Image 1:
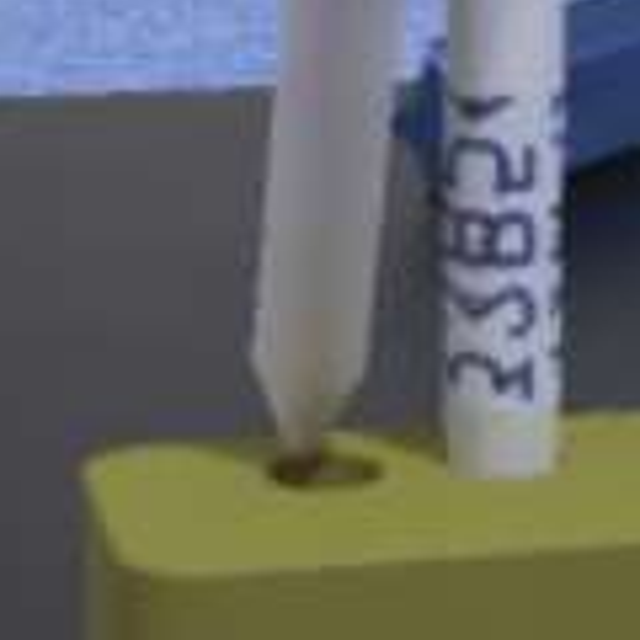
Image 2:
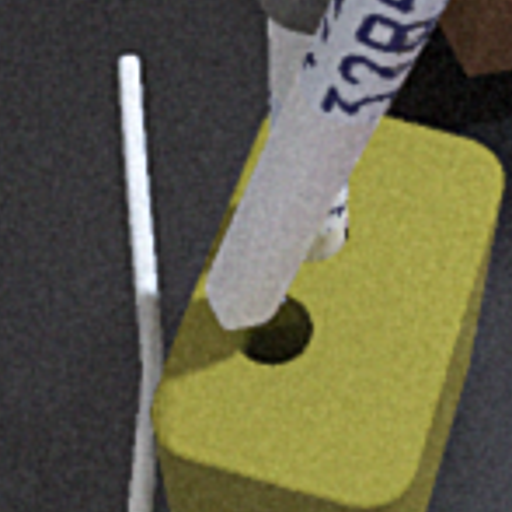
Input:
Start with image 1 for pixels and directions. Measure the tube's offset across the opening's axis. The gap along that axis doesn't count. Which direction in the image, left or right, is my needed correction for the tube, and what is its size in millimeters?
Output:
Right, 1.6 mm
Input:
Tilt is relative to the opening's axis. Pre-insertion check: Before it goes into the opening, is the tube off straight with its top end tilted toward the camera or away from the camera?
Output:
Its top end is tilted 14° toward the camera.
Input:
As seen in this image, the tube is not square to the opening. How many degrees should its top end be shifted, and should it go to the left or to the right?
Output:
5 degrees, to the left
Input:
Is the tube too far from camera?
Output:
Yes
